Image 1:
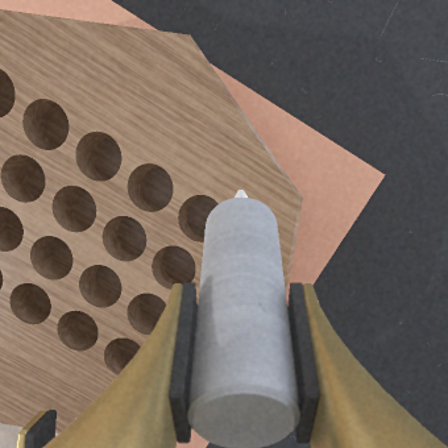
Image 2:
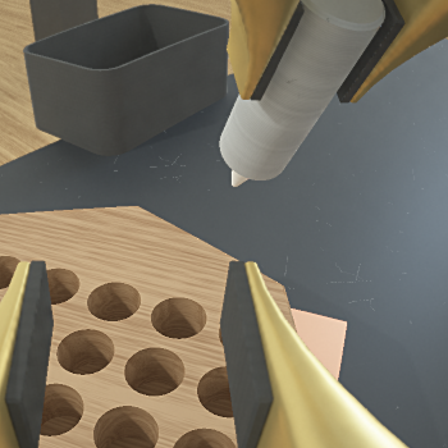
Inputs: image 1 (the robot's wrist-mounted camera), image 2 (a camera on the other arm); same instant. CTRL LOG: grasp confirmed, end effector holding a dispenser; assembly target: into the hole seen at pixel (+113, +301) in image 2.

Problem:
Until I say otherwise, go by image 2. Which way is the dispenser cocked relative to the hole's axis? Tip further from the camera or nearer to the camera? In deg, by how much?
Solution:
further, 28.0°

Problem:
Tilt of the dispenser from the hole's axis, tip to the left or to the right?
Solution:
left

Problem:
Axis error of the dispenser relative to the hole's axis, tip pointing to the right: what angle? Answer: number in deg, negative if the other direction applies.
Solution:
-9.2

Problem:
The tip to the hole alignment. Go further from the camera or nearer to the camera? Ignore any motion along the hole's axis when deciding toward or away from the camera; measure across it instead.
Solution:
nearer

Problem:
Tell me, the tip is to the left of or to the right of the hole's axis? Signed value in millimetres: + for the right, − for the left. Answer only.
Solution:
+40

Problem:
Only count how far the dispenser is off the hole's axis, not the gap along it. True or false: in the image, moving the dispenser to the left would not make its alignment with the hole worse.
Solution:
True
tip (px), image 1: x=240, y=192
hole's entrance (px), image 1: x=150, y=188
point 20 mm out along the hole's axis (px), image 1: x=135, y=186
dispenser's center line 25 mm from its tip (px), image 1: x=241, y=240
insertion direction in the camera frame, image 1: [0.07, -0.26, 0.96]
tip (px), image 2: x=235, y=183
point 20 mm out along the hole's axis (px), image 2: x=109, y=258
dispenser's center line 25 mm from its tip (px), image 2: x=259, y=139
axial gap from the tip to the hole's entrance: 45 mm
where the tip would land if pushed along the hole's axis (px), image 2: x=225, y=289
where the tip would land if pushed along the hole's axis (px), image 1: x=248, y=194

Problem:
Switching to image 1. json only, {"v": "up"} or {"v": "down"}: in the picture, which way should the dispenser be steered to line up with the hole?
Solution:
{"v": "up"}

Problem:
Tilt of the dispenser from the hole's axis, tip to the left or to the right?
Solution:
left

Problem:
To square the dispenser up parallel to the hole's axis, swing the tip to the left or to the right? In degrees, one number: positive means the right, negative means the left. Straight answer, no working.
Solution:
+3.6
